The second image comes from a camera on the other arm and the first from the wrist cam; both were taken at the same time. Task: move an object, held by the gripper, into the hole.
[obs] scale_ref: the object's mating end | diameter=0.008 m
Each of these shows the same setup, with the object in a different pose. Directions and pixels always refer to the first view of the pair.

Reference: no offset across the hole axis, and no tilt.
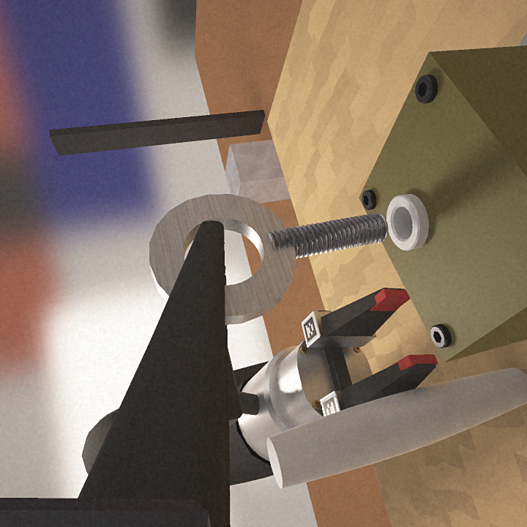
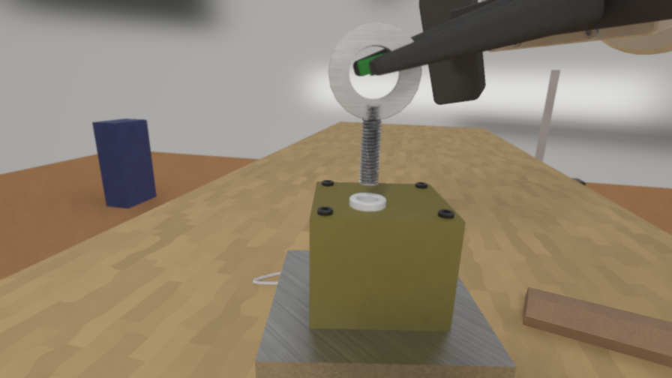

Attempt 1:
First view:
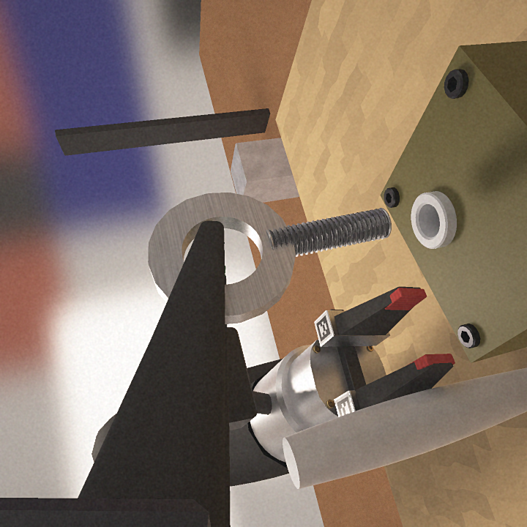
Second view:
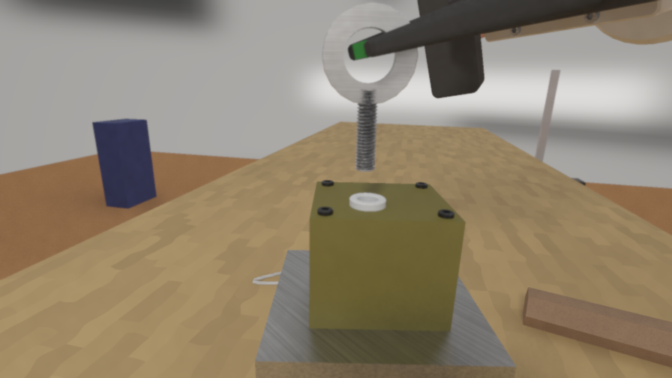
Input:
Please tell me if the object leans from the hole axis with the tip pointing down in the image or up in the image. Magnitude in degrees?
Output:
1° up

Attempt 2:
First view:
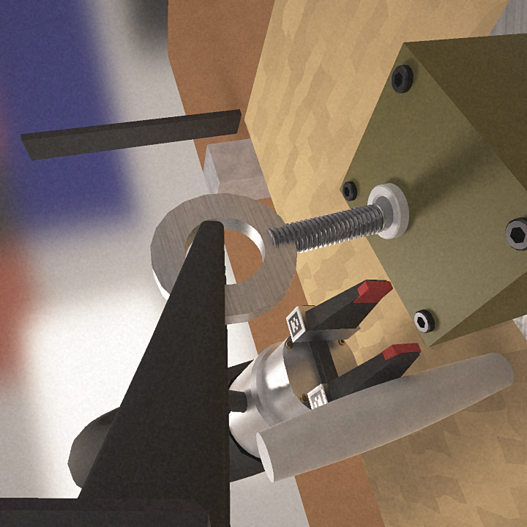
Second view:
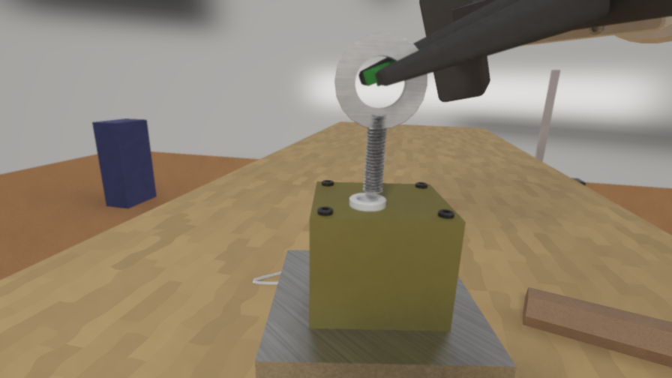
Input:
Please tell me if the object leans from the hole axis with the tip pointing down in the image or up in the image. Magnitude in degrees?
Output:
1° up
